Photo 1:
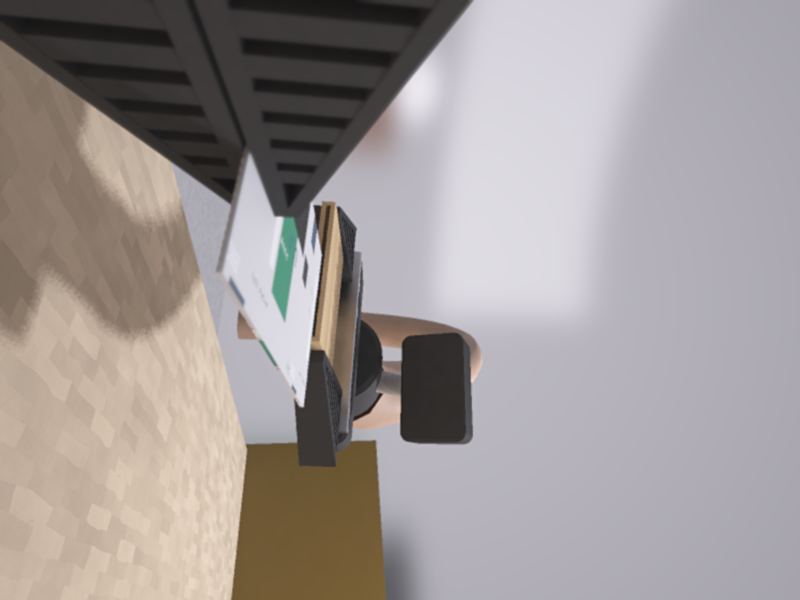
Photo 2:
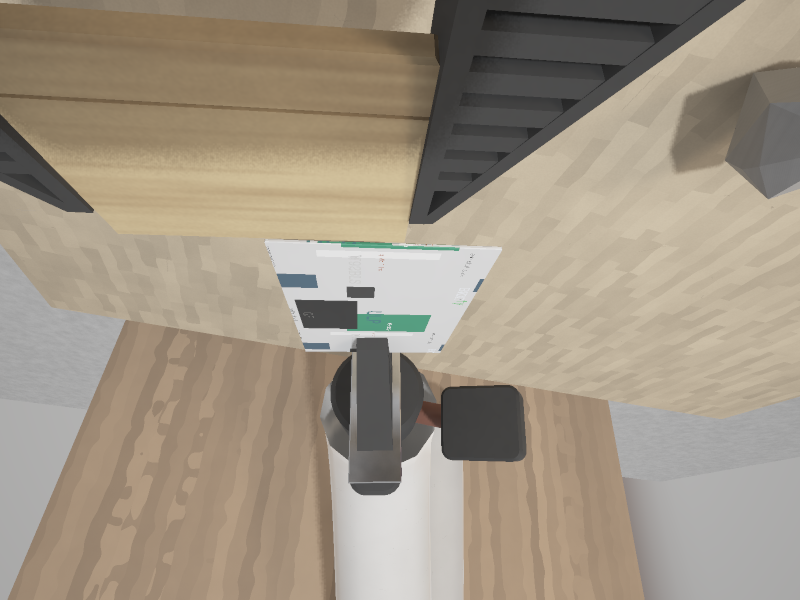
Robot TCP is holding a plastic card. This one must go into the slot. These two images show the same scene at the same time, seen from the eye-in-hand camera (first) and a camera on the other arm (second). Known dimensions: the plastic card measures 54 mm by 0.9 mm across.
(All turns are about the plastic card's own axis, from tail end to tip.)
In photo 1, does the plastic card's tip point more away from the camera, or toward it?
away
